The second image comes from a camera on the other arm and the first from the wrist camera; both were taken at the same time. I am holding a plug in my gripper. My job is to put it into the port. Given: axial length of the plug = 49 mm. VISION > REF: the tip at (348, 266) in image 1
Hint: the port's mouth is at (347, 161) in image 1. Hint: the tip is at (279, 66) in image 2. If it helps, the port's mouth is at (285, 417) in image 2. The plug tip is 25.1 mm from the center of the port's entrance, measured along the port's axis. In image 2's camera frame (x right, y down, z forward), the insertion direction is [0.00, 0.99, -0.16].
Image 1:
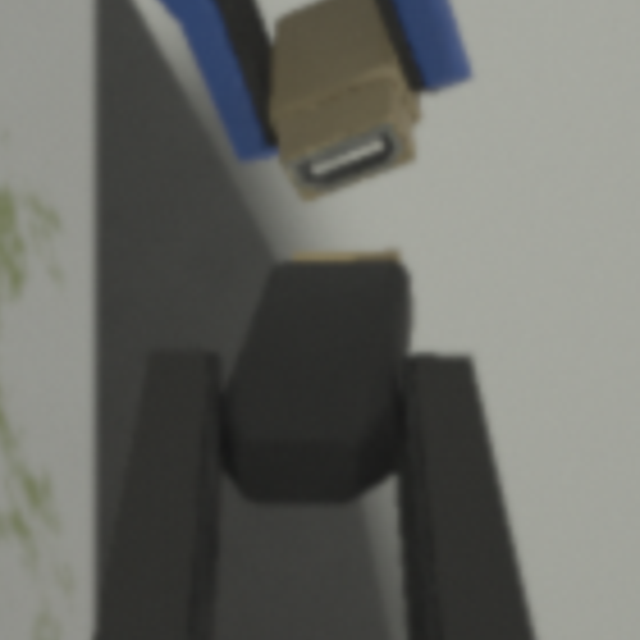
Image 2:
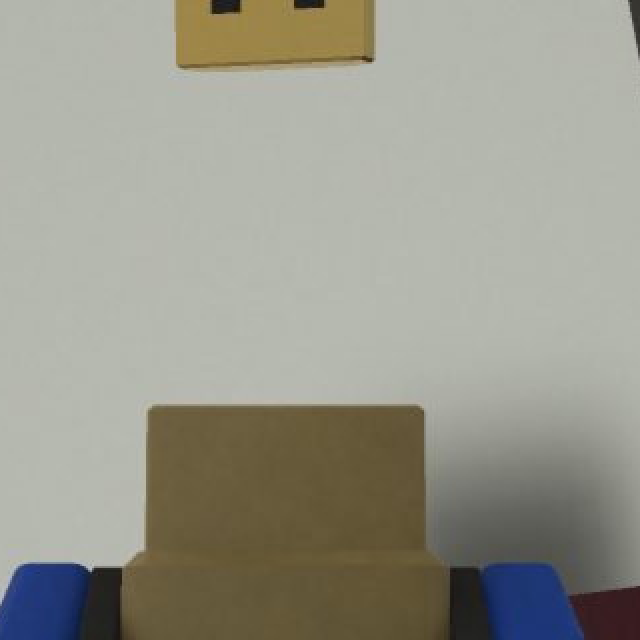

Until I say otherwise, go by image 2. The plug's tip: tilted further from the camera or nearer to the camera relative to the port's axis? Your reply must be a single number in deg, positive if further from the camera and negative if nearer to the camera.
19

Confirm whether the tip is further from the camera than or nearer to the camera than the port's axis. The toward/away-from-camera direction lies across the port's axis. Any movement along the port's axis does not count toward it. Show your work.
Image 2: tip at (279, 66), port at (285, 417)
Image 1: tip at (348, 266), port at (347, 161)
Let g be the gap along the axis, d the offset away from image 2's camera, and s the offset to the right in image 2
s ≈ -0.5 mm
In image 2 it looks 25.0 mm out along the axis: 0.98 g - 0.2 d = 25.0
In image 1 it looks 13.6 mm out along the axis: 0.6 g + 0.73 d + 0.32 s = 13.6
Solving: g = 25.1 mm, d = -1.8 mm
Final answer: Nearer

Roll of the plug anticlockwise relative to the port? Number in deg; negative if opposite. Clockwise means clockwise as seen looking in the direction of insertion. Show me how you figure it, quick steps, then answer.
Across its tip, its midline runs from (188, 71) to (373, 62)
Matched to the port, that would run from (180, 68) to (377, 65)
So it's rolled about 20° clockwise
Final answer: -20

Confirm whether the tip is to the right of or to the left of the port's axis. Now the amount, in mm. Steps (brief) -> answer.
Tip at (279, 66), port at (285, 417)
Gap along the axis ≈ 25.1 mm
Pushed straight in, it lands at (278, 411)
Its miss has a component of 6.8 px to the left
Scale that way ≈ 14.41 px/mm
Offset = 6.8 / 14.41 = 0.5 mm
Final answer: 0.5 mm left
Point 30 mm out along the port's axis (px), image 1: (353, 304)
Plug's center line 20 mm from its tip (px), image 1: (331, 337)
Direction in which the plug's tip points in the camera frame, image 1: [0.16, -0.19, 0.97]
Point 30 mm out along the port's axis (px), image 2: (285, 14)
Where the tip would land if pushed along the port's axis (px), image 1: (344, 150)

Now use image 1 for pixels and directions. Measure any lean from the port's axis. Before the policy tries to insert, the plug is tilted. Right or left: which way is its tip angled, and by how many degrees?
Right, 7 degrees

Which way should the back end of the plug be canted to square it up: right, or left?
It should be canted right.
